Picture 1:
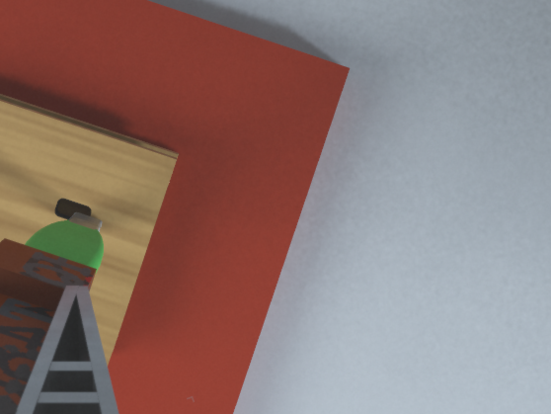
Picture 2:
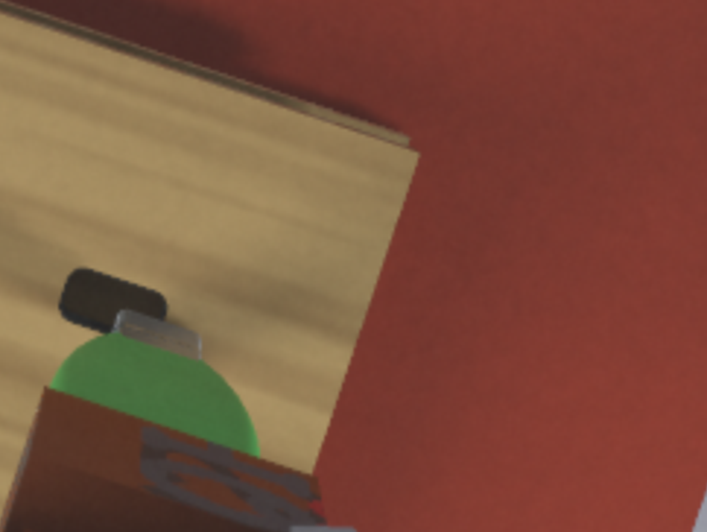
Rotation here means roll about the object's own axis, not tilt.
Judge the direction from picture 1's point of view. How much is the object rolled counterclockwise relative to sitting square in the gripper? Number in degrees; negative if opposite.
-18
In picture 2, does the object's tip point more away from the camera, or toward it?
Away
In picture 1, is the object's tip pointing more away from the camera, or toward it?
Away
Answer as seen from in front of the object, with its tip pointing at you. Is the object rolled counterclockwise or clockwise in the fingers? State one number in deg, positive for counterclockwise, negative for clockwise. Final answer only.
18
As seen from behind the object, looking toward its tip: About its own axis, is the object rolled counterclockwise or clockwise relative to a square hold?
Clockwise
